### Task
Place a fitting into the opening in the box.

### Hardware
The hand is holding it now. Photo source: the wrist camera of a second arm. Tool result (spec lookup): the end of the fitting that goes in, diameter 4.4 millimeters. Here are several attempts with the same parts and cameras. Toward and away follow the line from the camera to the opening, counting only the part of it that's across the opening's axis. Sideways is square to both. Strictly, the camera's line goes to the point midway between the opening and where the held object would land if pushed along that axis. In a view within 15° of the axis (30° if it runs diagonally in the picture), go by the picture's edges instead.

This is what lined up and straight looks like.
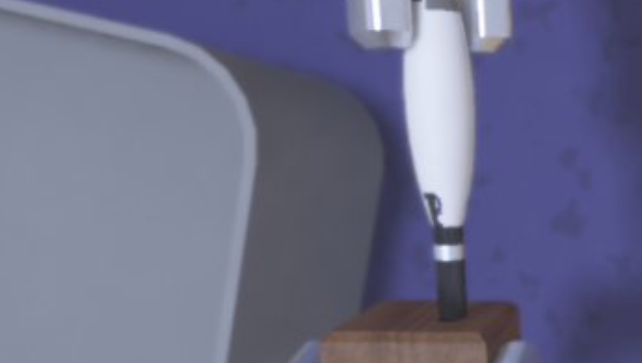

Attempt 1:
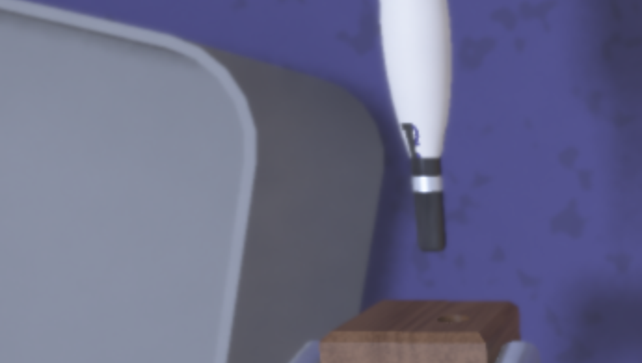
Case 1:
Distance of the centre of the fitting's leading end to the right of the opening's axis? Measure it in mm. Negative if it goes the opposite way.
-2.4
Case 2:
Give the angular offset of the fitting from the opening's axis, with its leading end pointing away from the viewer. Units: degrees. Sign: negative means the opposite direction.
0.3
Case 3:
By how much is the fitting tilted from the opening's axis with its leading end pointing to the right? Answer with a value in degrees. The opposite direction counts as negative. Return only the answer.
0.5
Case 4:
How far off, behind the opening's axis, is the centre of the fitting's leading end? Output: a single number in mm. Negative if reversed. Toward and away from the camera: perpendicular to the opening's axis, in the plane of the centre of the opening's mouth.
4.9
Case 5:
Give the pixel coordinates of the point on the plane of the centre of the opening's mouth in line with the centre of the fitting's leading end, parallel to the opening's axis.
[436, 312]

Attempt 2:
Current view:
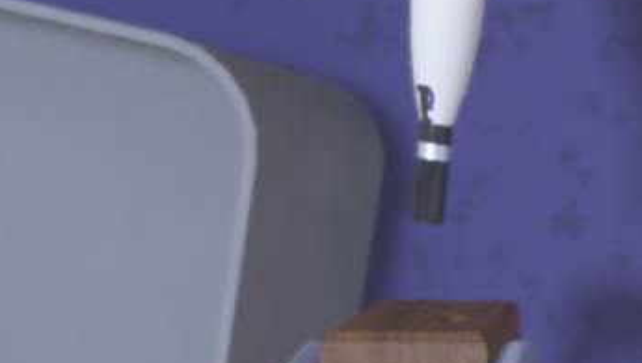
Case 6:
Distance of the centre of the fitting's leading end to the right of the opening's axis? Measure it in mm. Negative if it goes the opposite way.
-2.8
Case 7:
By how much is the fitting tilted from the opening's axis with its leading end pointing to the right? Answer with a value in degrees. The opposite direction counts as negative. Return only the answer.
-8.5
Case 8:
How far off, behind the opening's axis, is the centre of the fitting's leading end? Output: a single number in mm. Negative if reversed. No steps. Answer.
-1.4
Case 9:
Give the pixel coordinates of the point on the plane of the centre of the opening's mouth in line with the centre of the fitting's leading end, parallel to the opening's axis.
[434, 321]

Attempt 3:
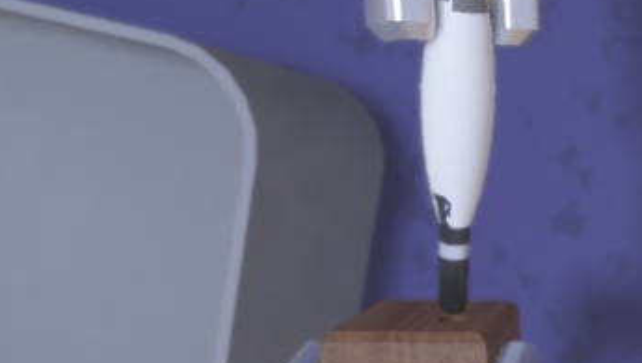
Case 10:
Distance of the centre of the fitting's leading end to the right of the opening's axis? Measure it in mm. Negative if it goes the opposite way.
0.0
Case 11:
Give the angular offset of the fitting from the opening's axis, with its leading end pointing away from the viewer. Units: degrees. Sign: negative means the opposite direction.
15.1
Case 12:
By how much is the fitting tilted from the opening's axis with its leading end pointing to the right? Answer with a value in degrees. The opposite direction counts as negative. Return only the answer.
-4.3
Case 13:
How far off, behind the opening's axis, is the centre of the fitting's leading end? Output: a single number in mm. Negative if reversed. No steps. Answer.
0.1
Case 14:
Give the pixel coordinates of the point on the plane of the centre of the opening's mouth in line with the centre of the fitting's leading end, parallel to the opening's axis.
[453, 318]

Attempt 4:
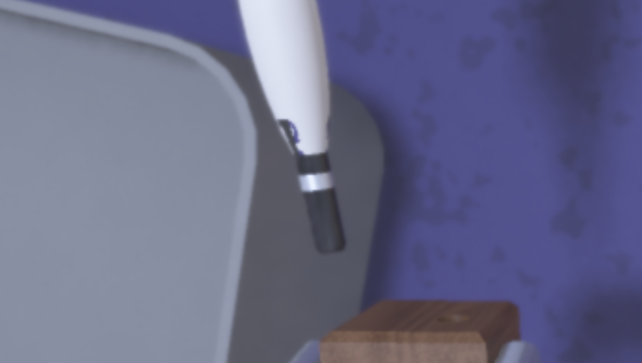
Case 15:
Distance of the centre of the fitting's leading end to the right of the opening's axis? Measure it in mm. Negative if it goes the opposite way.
-16.5
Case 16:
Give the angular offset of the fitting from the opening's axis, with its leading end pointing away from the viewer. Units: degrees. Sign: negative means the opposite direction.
1.6
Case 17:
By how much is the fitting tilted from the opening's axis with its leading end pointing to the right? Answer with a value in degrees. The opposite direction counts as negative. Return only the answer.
6.1
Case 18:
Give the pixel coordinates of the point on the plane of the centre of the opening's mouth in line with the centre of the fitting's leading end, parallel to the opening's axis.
[338, 321]

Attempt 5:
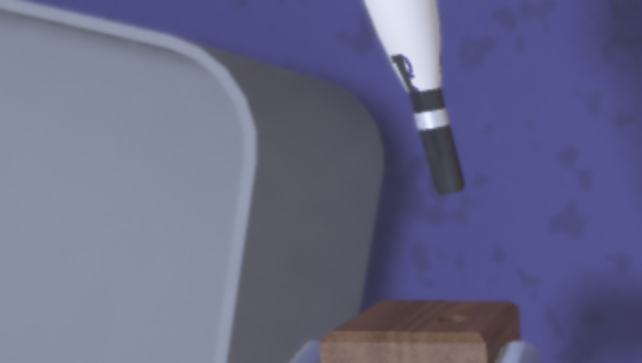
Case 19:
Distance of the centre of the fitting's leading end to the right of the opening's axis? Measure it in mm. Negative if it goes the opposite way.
0.8
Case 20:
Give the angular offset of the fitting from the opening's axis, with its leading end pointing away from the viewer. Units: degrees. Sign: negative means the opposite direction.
3.0
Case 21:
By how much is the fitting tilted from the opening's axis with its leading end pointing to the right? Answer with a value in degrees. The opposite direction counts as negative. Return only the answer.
10.9
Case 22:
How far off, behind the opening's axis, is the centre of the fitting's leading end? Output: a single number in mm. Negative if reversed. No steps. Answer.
-5.3
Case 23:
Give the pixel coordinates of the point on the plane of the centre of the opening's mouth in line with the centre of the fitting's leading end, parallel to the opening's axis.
[459, 326]

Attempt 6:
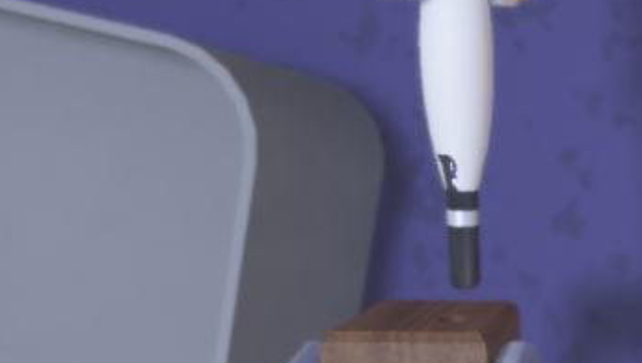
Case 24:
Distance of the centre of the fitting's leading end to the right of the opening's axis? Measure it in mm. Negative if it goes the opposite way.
2.0
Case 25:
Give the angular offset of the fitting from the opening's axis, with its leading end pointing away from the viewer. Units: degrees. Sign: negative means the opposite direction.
3.1
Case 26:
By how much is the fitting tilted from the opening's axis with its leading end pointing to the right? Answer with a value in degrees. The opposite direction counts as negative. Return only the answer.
-1.2
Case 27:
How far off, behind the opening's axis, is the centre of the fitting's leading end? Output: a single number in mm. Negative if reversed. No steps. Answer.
-5.7
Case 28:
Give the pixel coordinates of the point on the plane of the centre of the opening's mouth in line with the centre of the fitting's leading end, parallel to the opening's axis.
[467, 326]

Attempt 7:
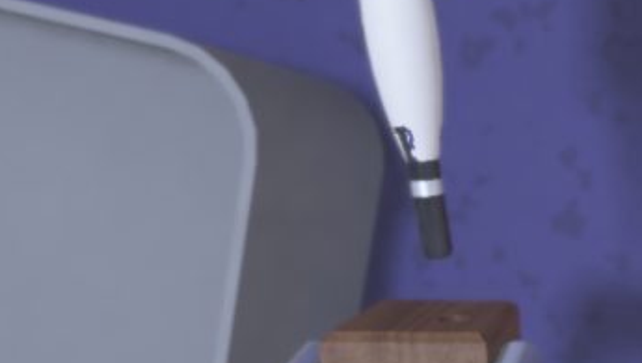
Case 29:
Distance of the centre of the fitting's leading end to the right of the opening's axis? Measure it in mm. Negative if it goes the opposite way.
-1.6
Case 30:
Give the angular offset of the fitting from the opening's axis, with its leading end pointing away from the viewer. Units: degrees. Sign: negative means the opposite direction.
0.9
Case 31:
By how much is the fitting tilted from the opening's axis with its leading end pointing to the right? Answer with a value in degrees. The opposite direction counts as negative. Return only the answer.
5.4
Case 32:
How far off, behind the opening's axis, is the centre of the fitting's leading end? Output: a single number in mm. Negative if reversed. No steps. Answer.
-1.1
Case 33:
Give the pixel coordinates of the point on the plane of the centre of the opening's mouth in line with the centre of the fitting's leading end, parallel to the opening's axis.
[442, 320]
